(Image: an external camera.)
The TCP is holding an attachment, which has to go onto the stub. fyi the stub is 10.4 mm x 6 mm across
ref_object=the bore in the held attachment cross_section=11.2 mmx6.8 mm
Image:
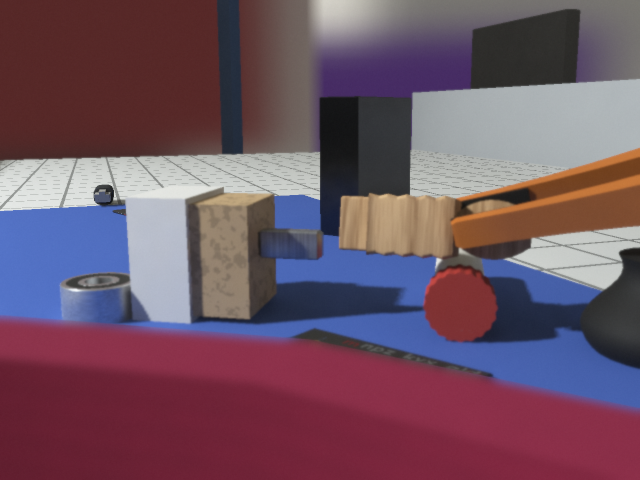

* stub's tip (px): (322, 244)
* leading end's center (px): (345, 223)
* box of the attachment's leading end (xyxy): [338, 195, 352, 249]
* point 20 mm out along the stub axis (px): (377, 246)
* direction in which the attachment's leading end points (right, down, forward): [-0.95, -0.05, 0.31]
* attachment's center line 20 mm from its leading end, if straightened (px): (401, 224)
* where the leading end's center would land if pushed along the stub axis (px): (322, 222)
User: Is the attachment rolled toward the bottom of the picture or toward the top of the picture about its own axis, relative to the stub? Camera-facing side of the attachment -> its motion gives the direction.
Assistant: up
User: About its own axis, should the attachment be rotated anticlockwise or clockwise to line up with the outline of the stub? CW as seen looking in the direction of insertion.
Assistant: anticlockwise
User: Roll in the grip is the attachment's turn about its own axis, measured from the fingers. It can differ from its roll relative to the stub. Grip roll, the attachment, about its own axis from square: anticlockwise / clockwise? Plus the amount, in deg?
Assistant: 17° clockwise
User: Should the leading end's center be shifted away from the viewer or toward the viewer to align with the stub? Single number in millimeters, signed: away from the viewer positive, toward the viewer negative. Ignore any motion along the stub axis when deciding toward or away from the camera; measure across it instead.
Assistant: 1
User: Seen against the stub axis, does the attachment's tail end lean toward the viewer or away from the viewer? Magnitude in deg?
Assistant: 6° toward
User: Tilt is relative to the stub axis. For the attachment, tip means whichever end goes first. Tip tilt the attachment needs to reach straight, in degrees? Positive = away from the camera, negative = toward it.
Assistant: -6°
